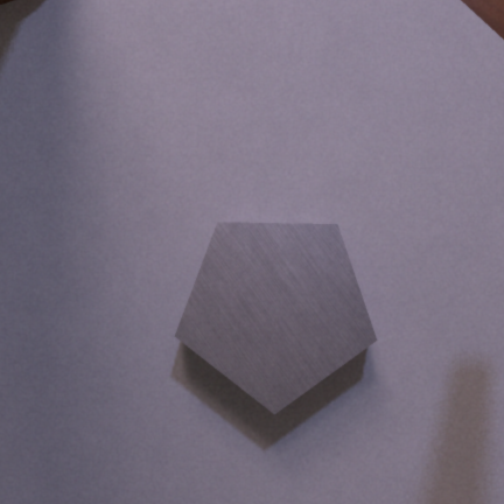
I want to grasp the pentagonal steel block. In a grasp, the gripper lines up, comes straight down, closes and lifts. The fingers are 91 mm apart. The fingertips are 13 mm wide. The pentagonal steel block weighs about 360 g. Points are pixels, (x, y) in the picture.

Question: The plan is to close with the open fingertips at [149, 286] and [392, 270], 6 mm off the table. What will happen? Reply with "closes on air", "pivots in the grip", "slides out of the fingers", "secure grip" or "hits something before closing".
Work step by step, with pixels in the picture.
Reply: Way in: clear.
The fingers overlap it by 8 mm from their tips.
Width at the pads: 59 mm
Once gripped, the pads press on it about 20° from head-on.
Weight: about 360 g
Center of mass: [275, 307], 11 mm horizontally from the middle of where it's gripped
The pads can hold that.
Answer: secure grip
